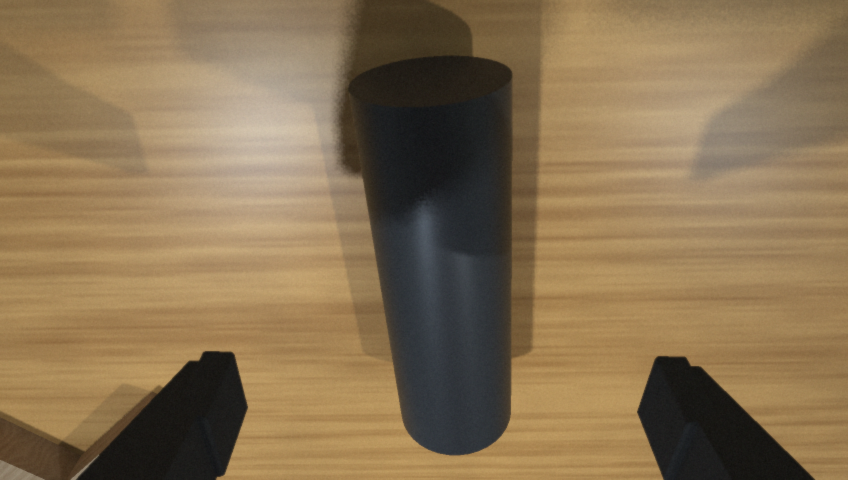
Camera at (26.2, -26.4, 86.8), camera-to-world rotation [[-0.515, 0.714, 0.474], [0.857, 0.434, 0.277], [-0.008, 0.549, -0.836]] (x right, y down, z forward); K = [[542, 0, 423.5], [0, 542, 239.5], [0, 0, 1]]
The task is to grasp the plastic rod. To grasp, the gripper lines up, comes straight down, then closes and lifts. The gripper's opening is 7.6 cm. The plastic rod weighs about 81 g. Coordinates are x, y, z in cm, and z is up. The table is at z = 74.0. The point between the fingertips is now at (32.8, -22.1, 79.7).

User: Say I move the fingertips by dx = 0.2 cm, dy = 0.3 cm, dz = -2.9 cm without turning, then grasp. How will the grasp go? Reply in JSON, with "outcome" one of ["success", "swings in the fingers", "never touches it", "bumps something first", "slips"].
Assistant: {"outcome": "slips"}

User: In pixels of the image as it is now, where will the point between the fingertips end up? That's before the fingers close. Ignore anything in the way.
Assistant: (446, 300)

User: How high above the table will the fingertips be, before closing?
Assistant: 2.9 cm

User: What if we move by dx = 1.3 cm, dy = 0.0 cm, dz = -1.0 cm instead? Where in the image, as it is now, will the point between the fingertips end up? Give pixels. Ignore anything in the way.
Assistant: (410, 380)

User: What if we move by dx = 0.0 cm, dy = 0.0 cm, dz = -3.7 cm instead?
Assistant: (439, 266)

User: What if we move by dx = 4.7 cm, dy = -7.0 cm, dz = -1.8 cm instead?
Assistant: (60, 332)

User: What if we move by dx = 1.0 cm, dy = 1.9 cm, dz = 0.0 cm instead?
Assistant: (495, 444)

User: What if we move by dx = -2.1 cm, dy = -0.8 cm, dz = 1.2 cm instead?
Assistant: (476, 343)

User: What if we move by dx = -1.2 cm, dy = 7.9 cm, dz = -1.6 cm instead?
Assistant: (741, 420)

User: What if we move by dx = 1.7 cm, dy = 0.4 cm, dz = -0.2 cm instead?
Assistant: (417, 429)
